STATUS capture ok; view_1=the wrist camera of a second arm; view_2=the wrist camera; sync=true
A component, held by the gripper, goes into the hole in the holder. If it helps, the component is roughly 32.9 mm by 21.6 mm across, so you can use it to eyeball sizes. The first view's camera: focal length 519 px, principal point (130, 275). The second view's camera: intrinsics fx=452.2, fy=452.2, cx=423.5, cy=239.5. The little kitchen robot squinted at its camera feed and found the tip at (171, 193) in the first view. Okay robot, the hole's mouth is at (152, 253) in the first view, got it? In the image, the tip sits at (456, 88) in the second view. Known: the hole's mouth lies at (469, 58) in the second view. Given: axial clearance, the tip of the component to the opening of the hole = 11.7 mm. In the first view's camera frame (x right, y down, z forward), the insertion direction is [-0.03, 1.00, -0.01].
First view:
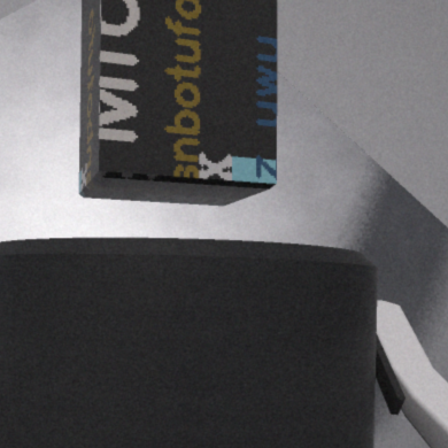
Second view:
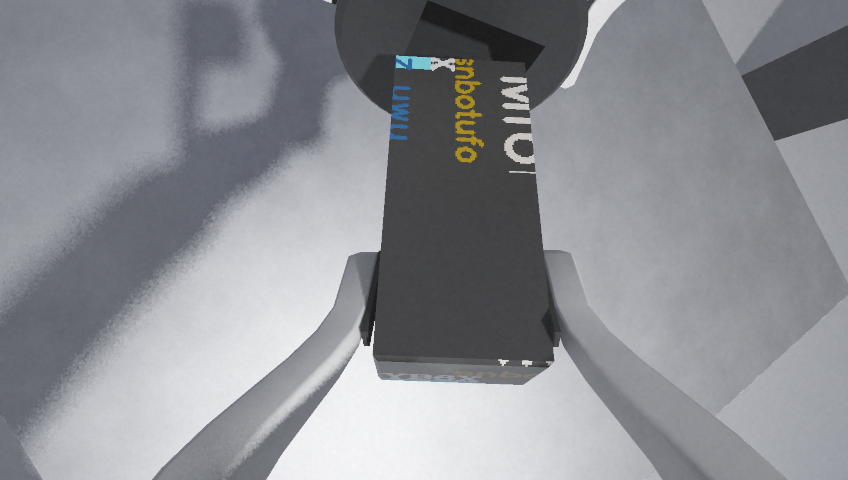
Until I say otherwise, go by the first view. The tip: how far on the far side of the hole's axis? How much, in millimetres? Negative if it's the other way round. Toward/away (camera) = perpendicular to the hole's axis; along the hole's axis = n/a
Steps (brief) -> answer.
The first view: tip at (171, 193), hole at (152, 253)
The second view: tip at (456, 88), hole at (469, 58)
Let g be the gap along the axis, d the offset away from the first view's camera, and s the offset to the right in the first view
s ≈ 3.4 mm
In the first view it looks 11.6 mm out along the axis: 1.0 g - 0.06 d = 11.6
In the second view it looks 7.4 mm out along the axis: 0.65 g + 0.69 d - 0.33 s = 7.4
Solving: g = 11.7 mm, d = 1.3 mm
Answer: 1.3

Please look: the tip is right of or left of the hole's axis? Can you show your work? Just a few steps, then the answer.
Tip at (171, 193), hole at (152, 253)
Gap along the axis ≈ 11.7 mm
Pushed straight in, it lands at (169, 254)
Its miss has a component of 17.6 px right
Scale that way ≈ 5.21 px/mm
Offset = 17.6 / 5.21 = 3.4 mm
Answer: Right

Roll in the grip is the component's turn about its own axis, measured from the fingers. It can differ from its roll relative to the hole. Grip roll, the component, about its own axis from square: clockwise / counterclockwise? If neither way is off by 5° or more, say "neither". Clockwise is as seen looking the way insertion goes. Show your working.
Across its tip, its midline runs from (92, 188) to (244, 198)
Square in the fingers, that would run from (94, 187) to (240, 200)
So it's rolled about 7° clockwise
Answer: Clockwise

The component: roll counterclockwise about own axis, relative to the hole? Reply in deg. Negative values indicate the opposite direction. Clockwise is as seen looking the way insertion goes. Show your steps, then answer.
Across its tip, its midline runs from (92, 188) to (244, 198)
Matched to the hole, that would run from (91, 193) to (252, 193)
So it's rolled about 19° counterclockwise
Answer: 19

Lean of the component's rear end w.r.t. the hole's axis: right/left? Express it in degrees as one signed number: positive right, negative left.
-1

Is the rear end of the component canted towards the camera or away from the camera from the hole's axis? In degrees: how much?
Away, 1°

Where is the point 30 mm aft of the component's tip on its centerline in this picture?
(173, 41)

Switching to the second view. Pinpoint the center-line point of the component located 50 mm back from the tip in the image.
(456, 251)

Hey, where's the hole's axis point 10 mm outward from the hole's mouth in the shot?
(469, 83)

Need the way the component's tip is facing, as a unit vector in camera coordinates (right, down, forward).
[0.03, -0.89, 0.45]

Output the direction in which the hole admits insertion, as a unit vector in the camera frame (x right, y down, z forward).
[0.04, -0.88, 0.47]

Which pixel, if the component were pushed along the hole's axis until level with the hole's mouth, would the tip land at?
(456, 58)
